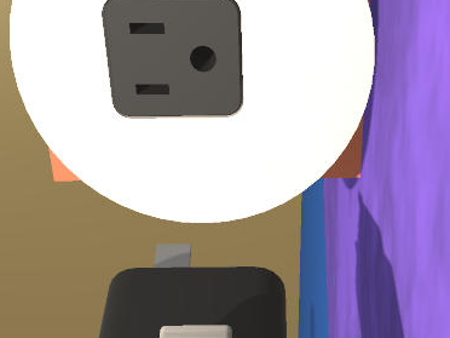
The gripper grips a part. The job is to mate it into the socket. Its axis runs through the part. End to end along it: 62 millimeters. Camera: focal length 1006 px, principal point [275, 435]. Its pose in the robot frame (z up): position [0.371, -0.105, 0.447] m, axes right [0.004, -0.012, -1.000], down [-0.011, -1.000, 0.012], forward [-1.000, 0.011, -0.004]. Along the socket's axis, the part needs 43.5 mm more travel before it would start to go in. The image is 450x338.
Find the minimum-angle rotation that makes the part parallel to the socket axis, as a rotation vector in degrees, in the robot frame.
[0, 0, 0]
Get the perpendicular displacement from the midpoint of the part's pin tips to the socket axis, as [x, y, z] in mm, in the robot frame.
[16.5, 17.6, 6.5]
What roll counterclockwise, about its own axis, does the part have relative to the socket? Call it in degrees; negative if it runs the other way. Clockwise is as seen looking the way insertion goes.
0
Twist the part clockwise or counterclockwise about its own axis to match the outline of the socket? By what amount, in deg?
0°
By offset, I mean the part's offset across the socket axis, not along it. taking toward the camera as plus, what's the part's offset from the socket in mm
-22.7 mm
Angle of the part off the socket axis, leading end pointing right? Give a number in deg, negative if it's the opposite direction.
0
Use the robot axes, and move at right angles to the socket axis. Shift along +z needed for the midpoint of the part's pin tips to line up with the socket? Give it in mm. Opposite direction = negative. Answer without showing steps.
6.5
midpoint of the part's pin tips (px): [203, 275]
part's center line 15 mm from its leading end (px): [199, 321]
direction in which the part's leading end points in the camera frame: [-0.01, -0.68, 0.74]
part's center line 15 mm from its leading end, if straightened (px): [200, 321]
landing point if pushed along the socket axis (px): [211, 166]
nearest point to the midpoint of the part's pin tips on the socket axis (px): [159, 159]
